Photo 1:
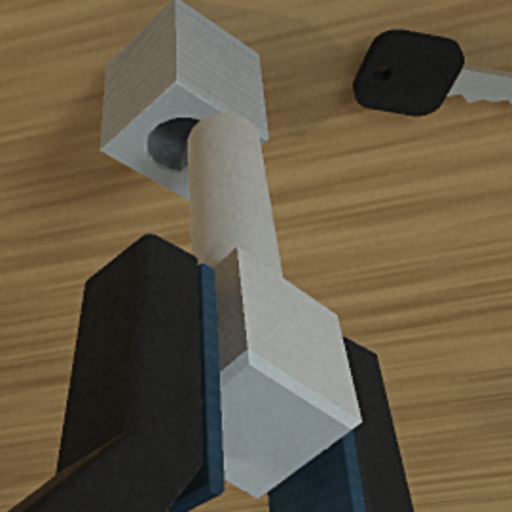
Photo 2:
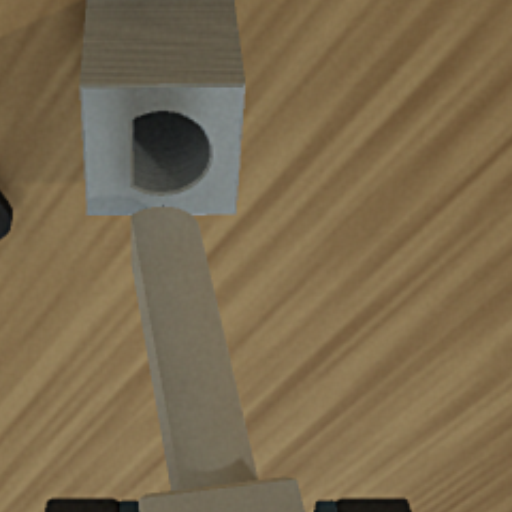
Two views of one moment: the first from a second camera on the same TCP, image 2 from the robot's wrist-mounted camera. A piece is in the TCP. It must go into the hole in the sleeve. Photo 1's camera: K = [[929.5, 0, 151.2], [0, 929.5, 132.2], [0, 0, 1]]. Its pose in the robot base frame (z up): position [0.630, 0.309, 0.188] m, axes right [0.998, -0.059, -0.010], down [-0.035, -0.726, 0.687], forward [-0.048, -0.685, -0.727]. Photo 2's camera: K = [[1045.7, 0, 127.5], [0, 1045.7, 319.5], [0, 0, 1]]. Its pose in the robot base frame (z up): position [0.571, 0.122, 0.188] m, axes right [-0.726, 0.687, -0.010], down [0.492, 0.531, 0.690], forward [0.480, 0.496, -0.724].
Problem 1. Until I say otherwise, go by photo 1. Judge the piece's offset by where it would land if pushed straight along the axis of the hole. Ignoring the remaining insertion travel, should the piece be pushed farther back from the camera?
Yes.
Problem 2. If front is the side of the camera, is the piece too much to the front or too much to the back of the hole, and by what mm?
Too much to the front, 6 mm.
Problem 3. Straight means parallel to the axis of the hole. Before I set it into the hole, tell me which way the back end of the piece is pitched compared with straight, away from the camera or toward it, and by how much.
Toward the camera by 13°
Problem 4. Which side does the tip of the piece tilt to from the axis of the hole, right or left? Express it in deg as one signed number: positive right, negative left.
-1
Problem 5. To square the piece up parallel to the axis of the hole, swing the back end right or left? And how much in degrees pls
1° left
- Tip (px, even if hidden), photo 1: (223, 142)
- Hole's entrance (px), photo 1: (183, 146)
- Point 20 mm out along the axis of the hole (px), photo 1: (185, 227)
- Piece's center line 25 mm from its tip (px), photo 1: (232, 227)
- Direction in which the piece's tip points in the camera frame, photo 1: [0.01, -0.51, 0.86]
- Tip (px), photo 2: (155, 234)
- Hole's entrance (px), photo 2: (161, 154)
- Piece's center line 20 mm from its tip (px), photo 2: (177, 345)
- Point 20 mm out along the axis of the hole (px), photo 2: (164, 243)
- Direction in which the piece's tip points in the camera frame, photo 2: [-0.13, -0.79, 0.59]
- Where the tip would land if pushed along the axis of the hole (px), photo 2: (155, 208)
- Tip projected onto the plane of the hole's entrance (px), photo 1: (222, 119)
